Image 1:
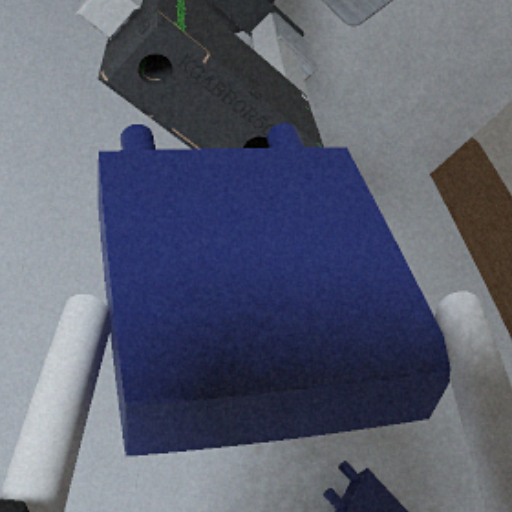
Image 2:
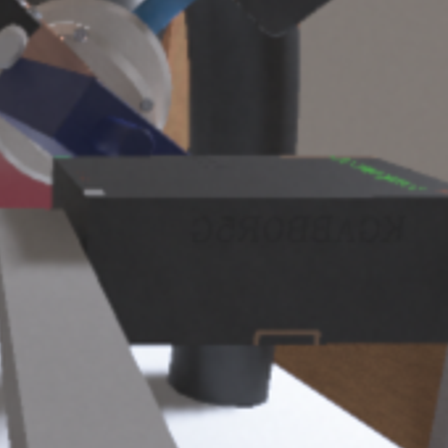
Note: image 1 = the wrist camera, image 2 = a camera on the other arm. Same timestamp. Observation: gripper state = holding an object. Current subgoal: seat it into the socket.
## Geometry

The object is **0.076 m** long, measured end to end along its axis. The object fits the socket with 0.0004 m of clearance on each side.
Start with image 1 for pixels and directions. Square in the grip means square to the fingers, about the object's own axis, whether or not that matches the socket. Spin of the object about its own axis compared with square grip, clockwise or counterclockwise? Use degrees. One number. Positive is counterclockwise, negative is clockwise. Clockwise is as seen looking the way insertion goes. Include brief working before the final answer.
Across its leading end, its midline runs from [120, 136] to [296, 134]
Square in the fingers, that would run from [121, 149] to [297, 122]
So it's rolled about 10° clockwise
Final answer: -10
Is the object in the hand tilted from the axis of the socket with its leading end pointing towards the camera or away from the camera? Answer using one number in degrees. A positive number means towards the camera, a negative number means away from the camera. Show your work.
Leading end at [210, 135]
50 mm back along its center line: [258, 295]
If it were straight, that would be at [222, 277]
The difference has a component of 23.8 px away from the camera
At about 4.31 px/mm, that's 23.8 / 4.31 = 5.5 mm
Its back end leans asin(5.5 / 50) = 6° that way, so its leading end points towards the camera
Final answer: 6
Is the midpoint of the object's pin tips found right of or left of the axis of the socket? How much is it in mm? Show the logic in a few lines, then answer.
Leading end at [210, 135], socket at [208, 111]
Gap along the axis ≈ 12.4 mm
Pushed straight in, it lands at [208, 110]
Its miss has a component of 0.1 px right
Scale that way ≈ 4.11 px/mm
Offset = 0.1 / 4.11 = 0.0 mm
Final answer: 0.0 mm
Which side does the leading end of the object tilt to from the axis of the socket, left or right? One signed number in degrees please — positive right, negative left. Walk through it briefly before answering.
Leading end at [210, 135]
50 mm back along its center line: [258, 295]
If it were straight, that would be at [222, 277]
The difference has a component of 35.7 px right
At about 5.73 px/mm, that's 35.7 / 5.73 = 6.2 mm
Its back end leans asin(6.2 / 50) = 7° that way, so its leading end points left
Final answer: -7
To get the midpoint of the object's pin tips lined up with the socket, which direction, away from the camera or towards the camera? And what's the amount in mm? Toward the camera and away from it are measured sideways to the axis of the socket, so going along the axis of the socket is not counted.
Away, 0.2 mm
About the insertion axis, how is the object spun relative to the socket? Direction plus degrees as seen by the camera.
CCW 37°
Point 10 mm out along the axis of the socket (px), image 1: [210, 130]
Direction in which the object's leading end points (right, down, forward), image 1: [-0.23, -0.68, 0.70]
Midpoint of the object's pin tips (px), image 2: [200, 196]
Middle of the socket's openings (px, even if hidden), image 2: [220, 212]
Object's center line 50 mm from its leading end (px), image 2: [104, 151]
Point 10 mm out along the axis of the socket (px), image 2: [203, 200]
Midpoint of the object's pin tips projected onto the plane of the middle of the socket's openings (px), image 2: [221, 211]
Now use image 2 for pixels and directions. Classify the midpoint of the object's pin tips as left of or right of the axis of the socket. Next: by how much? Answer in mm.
Right, 0.1 mm
